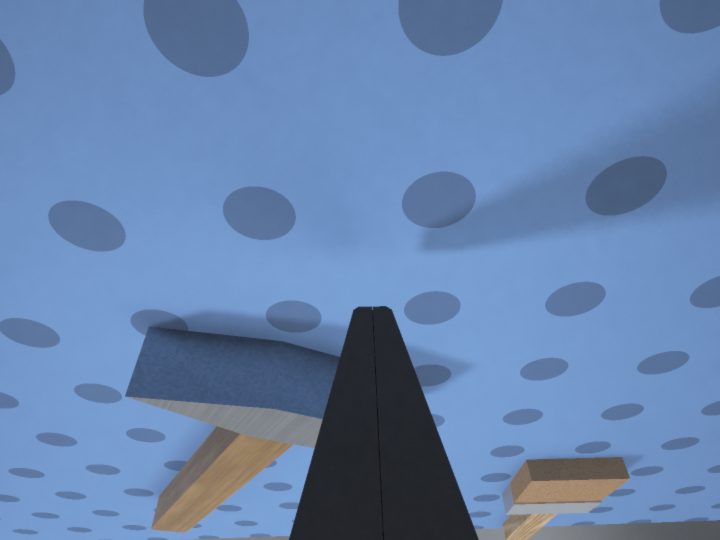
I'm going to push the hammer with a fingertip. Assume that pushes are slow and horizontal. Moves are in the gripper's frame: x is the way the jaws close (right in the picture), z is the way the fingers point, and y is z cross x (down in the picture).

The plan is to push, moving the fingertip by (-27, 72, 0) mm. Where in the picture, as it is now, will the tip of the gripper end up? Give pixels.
(297, 423)

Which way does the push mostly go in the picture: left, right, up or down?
down

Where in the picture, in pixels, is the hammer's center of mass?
(291, 409)

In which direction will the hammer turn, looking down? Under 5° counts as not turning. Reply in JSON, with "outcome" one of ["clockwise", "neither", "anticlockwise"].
{"outcome": "neither"}

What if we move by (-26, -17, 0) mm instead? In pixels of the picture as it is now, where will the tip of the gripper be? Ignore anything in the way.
(264, 272)

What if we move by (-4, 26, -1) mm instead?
(358, 366)
